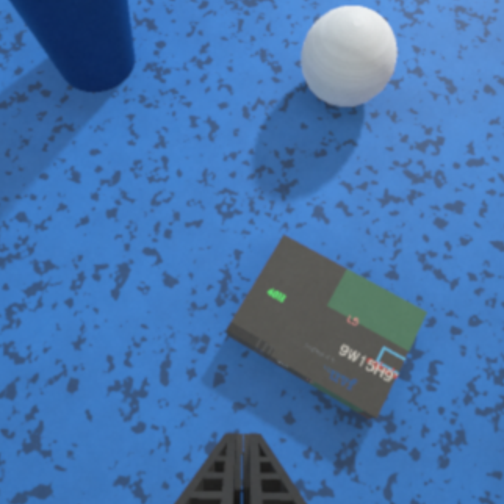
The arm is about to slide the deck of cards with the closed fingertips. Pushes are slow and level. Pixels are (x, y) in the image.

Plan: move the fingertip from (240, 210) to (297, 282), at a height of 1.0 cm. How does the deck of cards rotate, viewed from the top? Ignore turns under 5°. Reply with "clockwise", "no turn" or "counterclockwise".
no turn

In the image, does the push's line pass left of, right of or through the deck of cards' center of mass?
Through it

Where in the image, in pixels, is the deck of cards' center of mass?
(325, 324)

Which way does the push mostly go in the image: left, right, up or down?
down
